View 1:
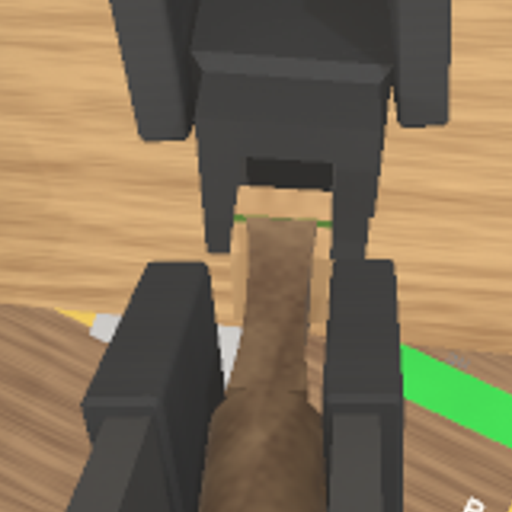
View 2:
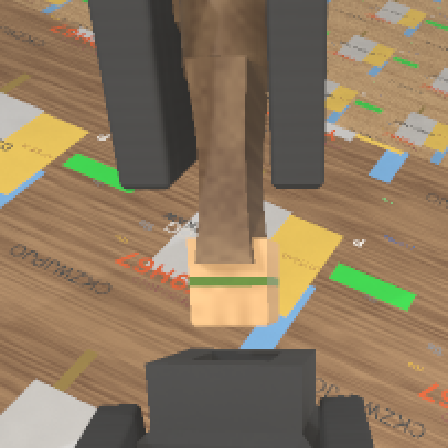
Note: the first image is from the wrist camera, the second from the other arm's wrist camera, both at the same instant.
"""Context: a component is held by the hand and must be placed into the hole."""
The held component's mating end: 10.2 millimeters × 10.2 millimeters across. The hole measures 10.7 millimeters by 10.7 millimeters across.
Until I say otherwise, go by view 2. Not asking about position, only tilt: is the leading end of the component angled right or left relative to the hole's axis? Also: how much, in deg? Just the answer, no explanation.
left, 0.1°

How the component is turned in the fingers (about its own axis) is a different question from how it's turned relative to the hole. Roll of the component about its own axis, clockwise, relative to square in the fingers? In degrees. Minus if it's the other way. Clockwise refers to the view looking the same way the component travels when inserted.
5.7
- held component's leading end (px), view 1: (285, 222)
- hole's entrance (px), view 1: (287, 196)
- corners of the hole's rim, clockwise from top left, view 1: (239, 156), (335, 163), (330, 233), (242, 228)
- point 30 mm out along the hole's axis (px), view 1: (271, 405)
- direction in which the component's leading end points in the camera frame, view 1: [0.00, -0.81, 0.59]
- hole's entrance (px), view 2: (239, 355)
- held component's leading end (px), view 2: (237, 323)
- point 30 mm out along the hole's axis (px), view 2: (230, 113)
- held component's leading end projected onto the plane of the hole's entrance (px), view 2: (238, 356)
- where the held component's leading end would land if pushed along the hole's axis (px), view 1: (287, 195)
